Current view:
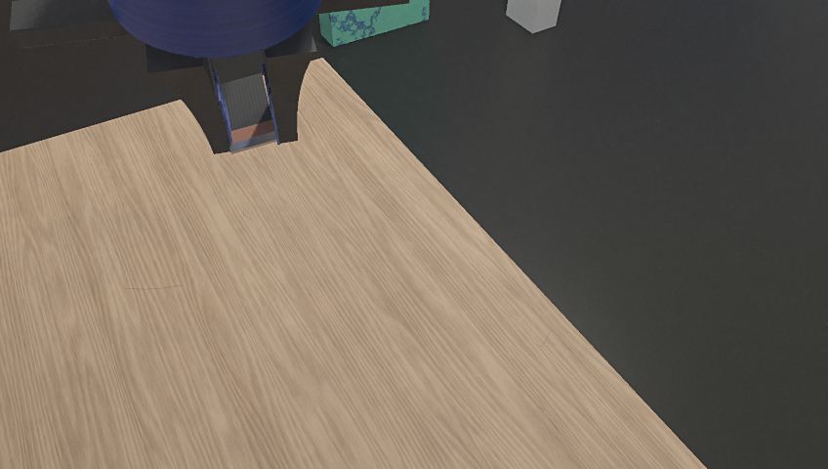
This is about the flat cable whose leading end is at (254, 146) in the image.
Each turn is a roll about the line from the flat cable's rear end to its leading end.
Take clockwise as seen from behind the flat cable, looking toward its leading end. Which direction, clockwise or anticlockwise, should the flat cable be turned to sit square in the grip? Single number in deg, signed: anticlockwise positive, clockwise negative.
9

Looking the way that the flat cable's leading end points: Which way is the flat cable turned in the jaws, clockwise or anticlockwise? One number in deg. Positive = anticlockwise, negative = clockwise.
-9

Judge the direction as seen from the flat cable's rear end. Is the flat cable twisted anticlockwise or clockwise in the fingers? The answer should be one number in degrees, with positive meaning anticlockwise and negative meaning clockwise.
-9

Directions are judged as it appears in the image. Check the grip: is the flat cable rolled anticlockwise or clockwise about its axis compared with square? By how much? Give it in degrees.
Anticlockwise, 9°
